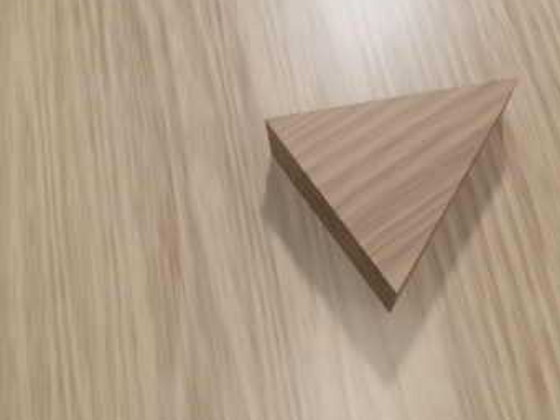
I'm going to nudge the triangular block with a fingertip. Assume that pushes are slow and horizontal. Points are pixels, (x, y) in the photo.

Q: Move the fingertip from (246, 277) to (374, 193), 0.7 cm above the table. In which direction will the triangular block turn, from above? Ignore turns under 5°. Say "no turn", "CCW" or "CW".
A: no turn
